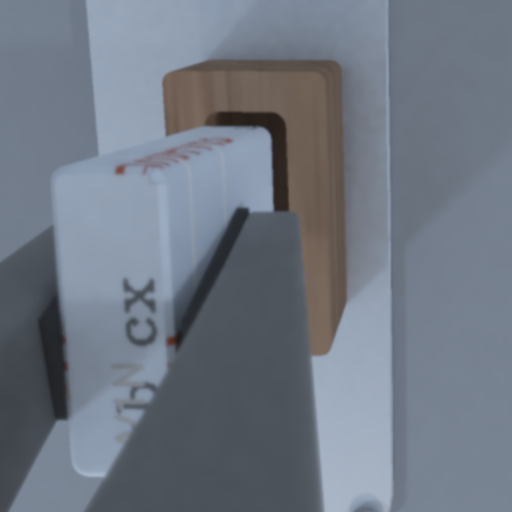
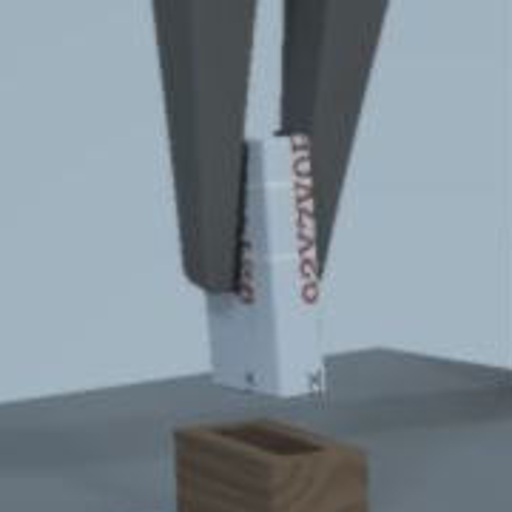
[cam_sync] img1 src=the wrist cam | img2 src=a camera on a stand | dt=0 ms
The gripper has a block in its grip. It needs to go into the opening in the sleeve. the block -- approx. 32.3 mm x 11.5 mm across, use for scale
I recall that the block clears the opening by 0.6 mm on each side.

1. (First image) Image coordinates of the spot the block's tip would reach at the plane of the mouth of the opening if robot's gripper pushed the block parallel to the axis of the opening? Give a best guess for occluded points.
[249, 220]

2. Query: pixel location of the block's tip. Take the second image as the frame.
[268, 389]

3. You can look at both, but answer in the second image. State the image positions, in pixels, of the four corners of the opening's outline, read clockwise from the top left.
[207, 430], [255, 424], [332, 449], [281, 456]

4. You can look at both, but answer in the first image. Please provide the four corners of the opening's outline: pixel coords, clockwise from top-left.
[203, 111], [285, 111], [293, 320], [215, 319]

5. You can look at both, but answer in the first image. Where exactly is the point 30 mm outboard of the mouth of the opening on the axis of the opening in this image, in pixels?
[208, 265]

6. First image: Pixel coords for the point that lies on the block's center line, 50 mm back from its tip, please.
[126, 319]

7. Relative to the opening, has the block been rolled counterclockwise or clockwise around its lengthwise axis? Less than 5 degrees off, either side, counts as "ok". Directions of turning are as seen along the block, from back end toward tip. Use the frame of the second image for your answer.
ok

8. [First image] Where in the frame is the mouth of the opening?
[249, 218]

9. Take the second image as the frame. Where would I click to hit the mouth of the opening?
[268, 440]

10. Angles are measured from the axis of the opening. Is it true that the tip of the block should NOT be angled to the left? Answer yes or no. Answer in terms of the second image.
no

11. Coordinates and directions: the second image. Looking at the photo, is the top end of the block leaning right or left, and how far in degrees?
Left, 3°

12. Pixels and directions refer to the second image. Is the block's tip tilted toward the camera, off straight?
Yes.

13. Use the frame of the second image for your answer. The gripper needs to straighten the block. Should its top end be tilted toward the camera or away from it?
toward

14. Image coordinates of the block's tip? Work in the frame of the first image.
[236, 236]

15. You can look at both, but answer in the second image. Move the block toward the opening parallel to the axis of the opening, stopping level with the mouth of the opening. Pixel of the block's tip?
[269, 440]

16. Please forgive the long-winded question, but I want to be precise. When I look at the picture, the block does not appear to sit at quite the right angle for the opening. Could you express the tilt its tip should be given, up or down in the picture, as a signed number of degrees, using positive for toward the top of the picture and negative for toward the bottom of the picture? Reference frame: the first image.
+3°

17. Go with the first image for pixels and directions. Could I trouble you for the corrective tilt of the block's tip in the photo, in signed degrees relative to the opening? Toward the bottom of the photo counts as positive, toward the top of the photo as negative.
-3°
